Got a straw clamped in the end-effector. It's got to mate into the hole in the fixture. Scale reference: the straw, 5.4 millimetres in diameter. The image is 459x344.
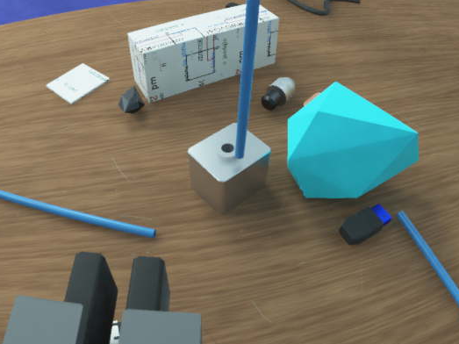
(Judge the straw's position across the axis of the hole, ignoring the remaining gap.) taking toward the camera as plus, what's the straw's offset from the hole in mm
+8.5 mm

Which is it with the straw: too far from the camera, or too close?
Too close to the camera, 8.5 mm.

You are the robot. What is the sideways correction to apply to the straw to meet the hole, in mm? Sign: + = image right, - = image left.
-6.8 mm

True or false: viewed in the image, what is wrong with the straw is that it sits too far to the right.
True

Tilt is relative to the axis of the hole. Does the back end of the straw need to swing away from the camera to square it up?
Yes

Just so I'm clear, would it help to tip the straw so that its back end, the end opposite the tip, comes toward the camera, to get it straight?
No
